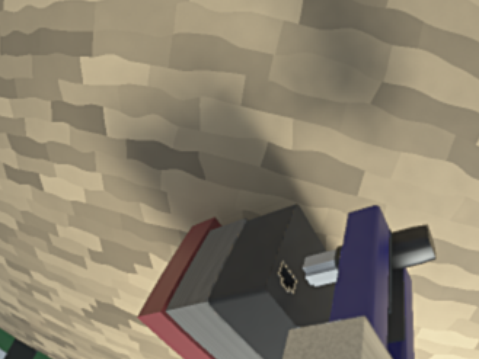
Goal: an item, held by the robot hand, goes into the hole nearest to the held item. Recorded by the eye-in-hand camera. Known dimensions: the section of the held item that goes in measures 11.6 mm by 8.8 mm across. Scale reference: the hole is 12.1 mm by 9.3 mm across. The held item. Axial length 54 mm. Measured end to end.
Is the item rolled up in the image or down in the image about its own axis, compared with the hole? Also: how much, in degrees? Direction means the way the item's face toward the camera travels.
0 degrees

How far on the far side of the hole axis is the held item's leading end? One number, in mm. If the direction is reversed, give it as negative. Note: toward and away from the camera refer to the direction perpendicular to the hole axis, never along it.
0.1

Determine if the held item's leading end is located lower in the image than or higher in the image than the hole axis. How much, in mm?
0.0 mm

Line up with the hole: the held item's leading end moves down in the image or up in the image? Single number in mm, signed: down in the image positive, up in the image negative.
0.0
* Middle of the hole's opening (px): (287, 277)
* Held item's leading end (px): (310, 271)
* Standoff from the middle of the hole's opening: 11.5 mm
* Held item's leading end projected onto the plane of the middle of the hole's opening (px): (287, 277)
